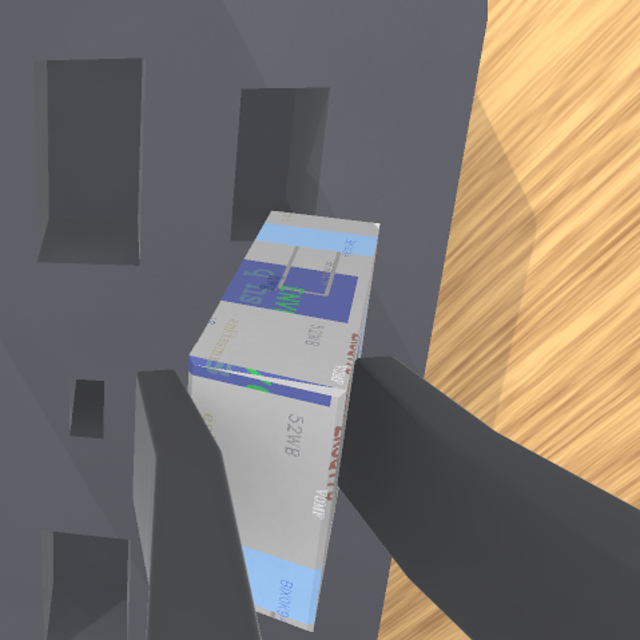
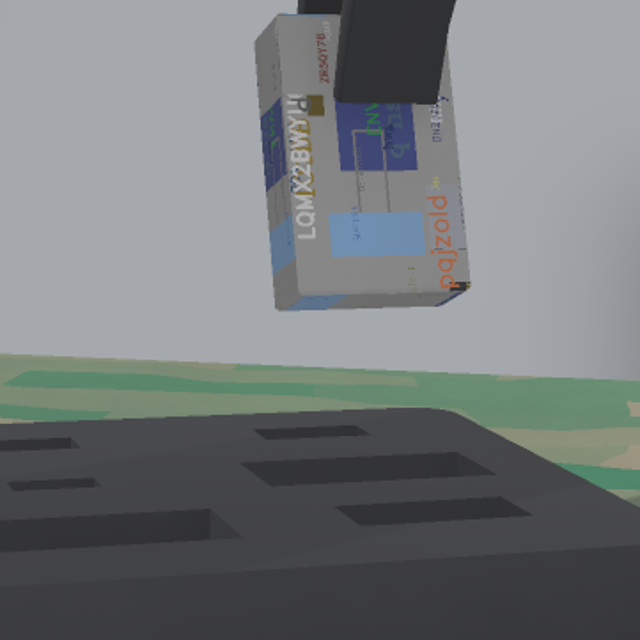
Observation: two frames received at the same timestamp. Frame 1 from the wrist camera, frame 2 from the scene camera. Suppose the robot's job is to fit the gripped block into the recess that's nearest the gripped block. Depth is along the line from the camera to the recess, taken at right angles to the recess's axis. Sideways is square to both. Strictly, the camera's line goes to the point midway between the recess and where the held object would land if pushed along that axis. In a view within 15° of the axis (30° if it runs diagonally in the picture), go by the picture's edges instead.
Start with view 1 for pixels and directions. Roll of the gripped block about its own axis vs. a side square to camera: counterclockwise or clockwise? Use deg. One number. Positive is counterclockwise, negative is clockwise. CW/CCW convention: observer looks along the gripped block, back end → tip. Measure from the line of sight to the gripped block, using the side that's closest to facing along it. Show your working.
Across its tip, its midline runs from (268, 298) to (362, 314)
Square to the camera, that would run from (269, 292) to (360, 321)
So it's rolled about 9° counterclockwise
=> 9
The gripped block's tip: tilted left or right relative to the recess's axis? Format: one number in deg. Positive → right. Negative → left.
16
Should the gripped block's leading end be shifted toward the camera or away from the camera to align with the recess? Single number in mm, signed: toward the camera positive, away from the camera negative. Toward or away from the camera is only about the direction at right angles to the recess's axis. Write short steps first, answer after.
View 1: tip at (313, 306), recess at (277, 167)
View 2: tip at (373, 301), recess at (433, 510)
Let g be the gap along the axis, d the offset away from view 1's camera, and s the offset to the right in view 1
s ≈ -7.0 mm
In view 1 it looks 24.4 mm out along the axis: 0.33 g + 0.94 d + 0.05 s = 24.4
In view 2 it looks 40.2 mm out along the axis: 0.98 g - 0.17 d - 0.14 s = 40.2
Solving: g = 42.0 mm, d = 11.6 mm
=> 11.6
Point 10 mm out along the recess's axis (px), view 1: (286, 180)
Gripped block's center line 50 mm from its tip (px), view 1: (260, 472)
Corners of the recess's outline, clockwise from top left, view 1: (241, 88), (330, 87), (312, 243), (230, 240)
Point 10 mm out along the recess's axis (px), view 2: (434, 461)
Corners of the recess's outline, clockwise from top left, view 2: (333, 506), (501, 496), (533, 515), (360, 526)
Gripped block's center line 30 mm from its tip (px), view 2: (359, 151)
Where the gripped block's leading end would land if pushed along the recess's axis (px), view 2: (368, 514)
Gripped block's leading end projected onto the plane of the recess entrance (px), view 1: (272, 224)
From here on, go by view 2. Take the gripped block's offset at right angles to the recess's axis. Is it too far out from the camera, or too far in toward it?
Too far in toward the camera, 4.3 mm.
